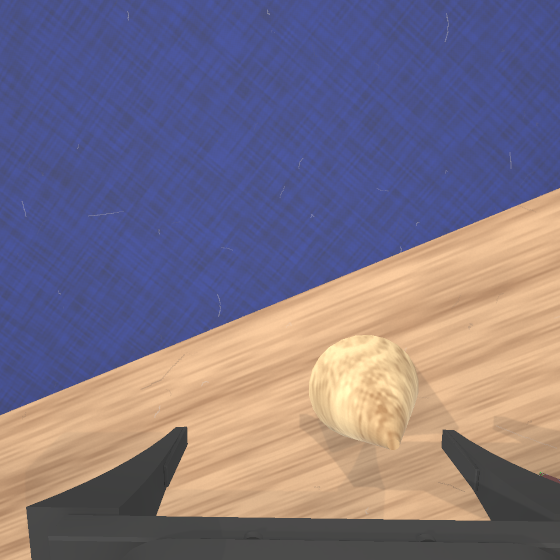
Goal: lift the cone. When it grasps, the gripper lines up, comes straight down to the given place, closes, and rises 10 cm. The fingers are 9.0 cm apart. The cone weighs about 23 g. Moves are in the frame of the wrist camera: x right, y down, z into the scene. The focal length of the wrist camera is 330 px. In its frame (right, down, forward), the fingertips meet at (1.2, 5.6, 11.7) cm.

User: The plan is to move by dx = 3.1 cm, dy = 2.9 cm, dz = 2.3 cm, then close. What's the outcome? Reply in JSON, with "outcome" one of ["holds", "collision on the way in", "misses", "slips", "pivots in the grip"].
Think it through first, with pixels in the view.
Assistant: Open fingertips: (275, 476) and (488, 479)
Their height above the table: 2.8 cm
Way in: clear.
Between the pads: nothing. They close 1.2 cm to the side of it.
Answer: {"outcome": "misses"}
